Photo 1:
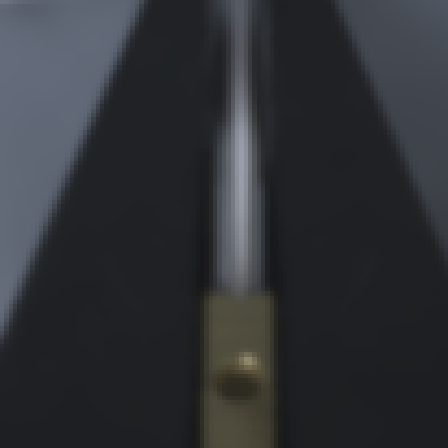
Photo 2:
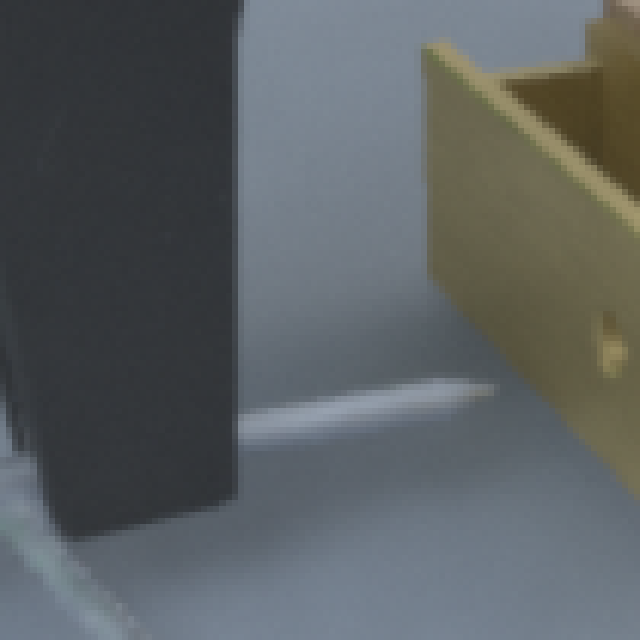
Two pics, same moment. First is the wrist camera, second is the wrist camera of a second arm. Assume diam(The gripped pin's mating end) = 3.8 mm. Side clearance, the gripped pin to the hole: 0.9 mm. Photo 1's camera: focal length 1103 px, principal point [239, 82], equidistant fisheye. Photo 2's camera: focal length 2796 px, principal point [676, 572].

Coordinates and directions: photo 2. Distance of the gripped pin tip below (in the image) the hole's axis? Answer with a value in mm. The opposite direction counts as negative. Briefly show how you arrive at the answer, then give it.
Tip at [497, 388], hole at [608, 341]
Gap along the axis ≈ 11.3 mm
Pushed straight in, it lands at [608, 367]
Its miss has a component of 25.5 px down in the image
Scale that way ≈ 10.6 px/mm
Offset = 25.5 / 10.6 = 2.4 mm
=> 2.4
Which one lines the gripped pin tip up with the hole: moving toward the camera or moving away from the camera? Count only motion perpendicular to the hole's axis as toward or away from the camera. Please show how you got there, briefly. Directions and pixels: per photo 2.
Photo 2: tip at [497, 388], hole at [608, 341]
Photo 1: tip at [239, 305], hole at [239, 379]
Let g be the gap along the axis, d the offset away from photo 2's camera, and s the offset downward in photo 2
s ≈ 2.4 mm
In photo 2 it looks 10.9 mm out along the axis: 0.93 g + 0.37 d = 10.9
In photo 1 it looks -0.1 mm across the axis (right is positive): 0.89 d - 0.47 s = -0.1
Solving: g = 11.3 mm, d = 1.2 mm
=> Toward
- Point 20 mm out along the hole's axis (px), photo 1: [239, 276]
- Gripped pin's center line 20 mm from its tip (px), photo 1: [239, 186]
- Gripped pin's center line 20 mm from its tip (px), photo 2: [293, 426]
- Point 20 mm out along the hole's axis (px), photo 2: [409, 378]
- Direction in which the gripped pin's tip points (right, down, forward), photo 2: [0.90, -0.20, 0.38]
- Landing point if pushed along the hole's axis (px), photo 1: [239, 361]
